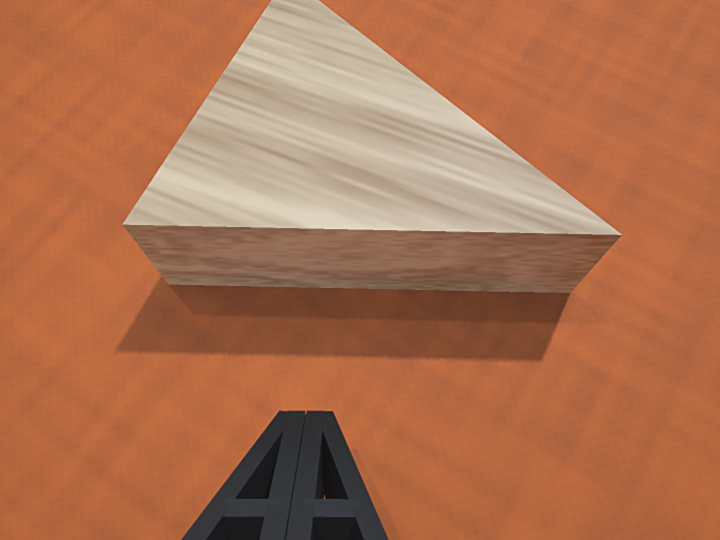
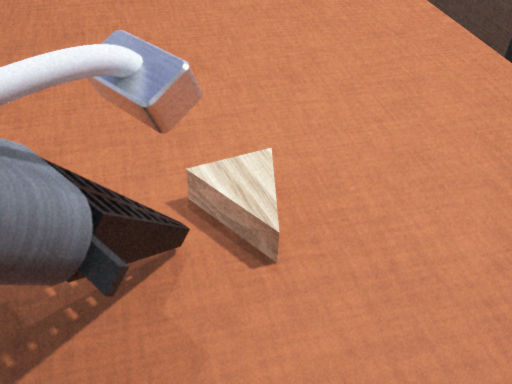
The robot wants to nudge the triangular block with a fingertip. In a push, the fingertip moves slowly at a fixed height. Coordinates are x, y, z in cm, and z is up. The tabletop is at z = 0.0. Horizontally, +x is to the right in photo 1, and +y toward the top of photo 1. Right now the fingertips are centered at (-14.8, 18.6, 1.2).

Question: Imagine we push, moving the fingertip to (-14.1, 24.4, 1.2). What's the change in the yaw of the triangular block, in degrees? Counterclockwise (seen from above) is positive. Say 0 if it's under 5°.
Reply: 0
